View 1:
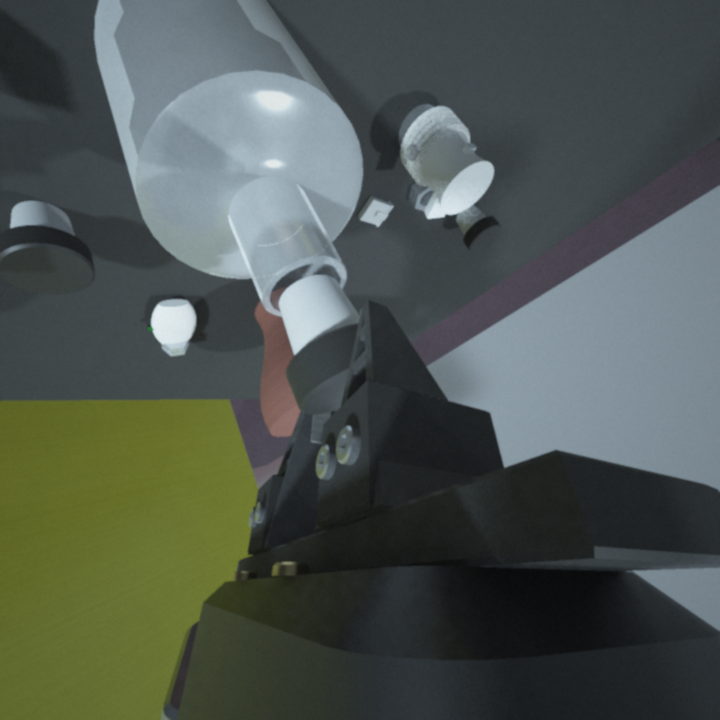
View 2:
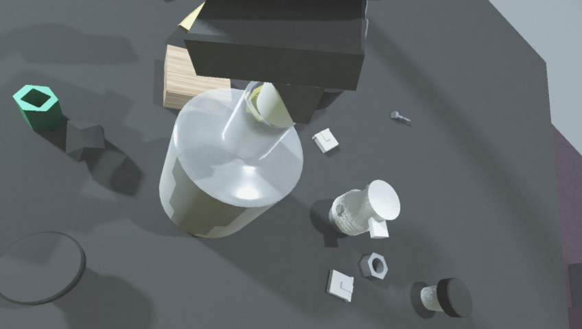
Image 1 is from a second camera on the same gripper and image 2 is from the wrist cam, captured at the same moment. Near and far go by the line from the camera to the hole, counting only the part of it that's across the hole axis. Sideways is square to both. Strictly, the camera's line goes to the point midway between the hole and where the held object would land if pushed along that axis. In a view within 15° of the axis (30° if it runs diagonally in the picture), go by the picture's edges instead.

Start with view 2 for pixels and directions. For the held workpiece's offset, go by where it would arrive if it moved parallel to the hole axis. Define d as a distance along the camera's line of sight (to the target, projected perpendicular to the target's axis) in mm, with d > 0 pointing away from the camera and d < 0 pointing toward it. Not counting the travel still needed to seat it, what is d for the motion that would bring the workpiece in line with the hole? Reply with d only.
2.2

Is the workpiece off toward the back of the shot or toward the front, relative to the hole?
Toward the front

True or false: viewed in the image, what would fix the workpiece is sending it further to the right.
False

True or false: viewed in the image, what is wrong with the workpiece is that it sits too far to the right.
True

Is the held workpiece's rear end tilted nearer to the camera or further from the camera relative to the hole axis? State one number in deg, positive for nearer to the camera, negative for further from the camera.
0

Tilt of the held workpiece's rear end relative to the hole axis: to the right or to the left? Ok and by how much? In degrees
0°
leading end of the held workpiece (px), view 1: (309, 296)
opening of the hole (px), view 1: (306, 290)
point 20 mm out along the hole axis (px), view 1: (333, 346)
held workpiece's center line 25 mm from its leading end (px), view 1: (342, 366)
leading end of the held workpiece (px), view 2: (277, 108)
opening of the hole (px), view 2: (274, 101)
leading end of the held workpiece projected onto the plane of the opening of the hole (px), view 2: (277, 108)
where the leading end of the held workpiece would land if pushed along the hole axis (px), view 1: (309, 296)

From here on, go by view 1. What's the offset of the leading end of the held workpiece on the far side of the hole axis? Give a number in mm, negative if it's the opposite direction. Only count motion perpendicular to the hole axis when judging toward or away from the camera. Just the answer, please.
3.5

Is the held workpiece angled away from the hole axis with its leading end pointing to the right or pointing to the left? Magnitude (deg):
0°
